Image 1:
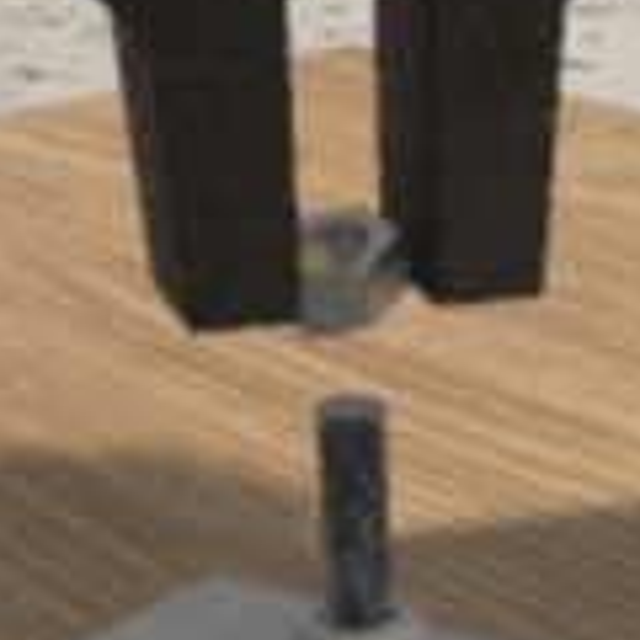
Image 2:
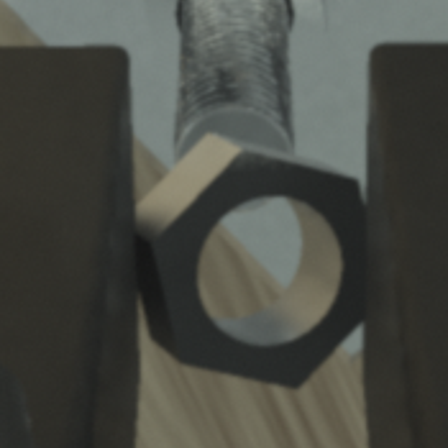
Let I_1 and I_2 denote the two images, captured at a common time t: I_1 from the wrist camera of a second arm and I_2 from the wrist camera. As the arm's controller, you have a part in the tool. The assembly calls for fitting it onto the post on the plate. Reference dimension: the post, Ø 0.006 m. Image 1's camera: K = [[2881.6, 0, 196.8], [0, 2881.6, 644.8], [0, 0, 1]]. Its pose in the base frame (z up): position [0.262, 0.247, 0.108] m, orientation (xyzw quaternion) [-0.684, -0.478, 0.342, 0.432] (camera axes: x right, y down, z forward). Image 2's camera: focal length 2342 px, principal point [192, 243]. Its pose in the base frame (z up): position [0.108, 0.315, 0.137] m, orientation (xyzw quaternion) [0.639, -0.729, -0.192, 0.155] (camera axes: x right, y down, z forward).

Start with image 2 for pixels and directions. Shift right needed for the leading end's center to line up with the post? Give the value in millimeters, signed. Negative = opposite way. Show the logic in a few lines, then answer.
Leading end at [233, 248], post at [234, 161]
Gap along the axis ≈ 8.8 mm
Pushed straight on, it lands at [233, 161]
Its miss has a component of 0.0 px left
Scale that way ≈ 20.66 px/mm
Offset = 0.0 / 20.66 = 0.0 mm
=> 0.0

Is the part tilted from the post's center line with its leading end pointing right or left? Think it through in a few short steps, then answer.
Leading end at [233, 248]
10 mm back along its center line: [309, 295]
If it were straight, that would be at [232, 364]
The difference has a component of 75.9 px right
At about 24.26 px/mm, that's 75.9 / 24.26 = 3.1 mm
Its tail end leans asin(3.1 / 10) = 18° that way, so its leading end points left
=> left

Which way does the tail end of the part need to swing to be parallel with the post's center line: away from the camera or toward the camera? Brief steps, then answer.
Leading end at [233, 248]
10 mm back along its center line: [309, 295]
If it were straight, that would be at [232, 364]
The difference has a component of 58.2 px toward the camera
At about 20.86 px/mm, that's 58.2 / 20.86 = 2.8 mm
Its tail end leans asin(2.8 / 10) = 16° that way, so its leading end points away from the camera
=> away

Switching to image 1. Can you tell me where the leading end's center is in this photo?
[346, 297]

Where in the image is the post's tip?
[349, 404]

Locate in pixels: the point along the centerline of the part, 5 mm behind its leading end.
[328, 248]

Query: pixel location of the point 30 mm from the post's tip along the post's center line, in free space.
[336, 26]

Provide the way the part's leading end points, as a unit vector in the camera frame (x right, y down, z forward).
[0.31, 0.69, 0.66]

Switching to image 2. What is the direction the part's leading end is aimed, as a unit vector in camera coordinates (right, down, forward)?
[-0.29, -0.19, 0.94]

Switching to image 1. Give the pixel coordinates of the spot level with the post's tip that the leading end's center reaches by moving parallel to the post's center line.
[350, 404]
